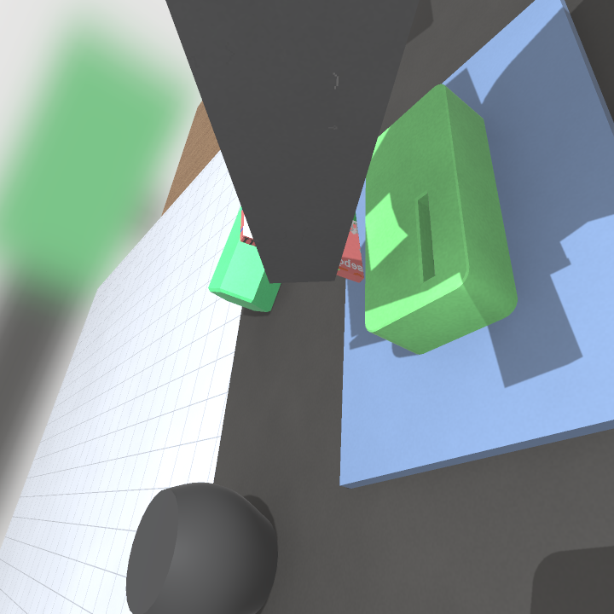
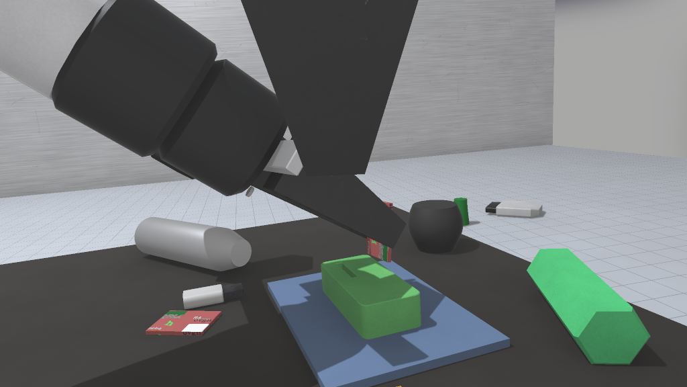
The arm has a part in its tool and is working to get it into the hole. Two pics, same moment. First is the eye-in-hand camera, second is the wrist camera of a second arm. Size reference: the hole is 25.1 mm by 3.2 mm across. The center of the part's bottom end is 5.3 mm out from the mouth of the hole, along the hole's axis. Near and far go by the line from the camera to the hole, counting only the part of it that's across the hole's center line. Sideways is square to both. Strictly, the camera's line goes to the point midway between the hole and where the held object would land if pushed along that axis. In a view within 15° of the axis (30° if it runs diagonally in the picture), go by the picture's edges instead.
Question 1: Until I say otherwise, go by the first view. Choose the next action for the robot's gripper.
Tilt the part's back end 8 deg toward the top of the picture, pivoting on its leading end. Turn it 5 deg clockwise, as seen from its back end. Shift the part 10.2 mm toward the top of the picture and 14.9 mm nearer to the camera. Then slide it straight in.
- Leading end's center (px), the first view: (357, 244)
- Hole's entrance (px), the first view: (424, 234)
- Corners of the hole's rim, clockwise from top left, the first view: (416, 199), (426, 192), (433, 274), (421, 281)
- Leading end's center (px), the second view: (378, 257)
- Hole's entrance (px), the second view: (346, 269)
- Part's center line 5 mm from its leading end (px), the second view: (378, 248)
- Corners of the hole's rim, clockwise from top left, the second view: (336, 263), (341, 262), (357, 276), (352, 277)
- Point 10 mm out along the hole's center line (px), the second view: (345, 252)
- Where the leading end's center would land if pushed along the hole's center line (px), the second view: (378, 266)
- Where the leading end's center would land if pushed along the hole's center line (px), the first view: (372, 252)
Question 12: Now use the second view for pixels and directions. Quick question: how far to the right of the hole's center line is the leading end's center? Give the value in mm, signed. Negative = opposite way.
18.0
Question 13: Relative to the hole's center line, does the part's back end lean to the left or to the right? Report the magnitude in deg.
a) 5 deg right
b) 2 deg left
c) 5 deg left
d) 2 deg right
a
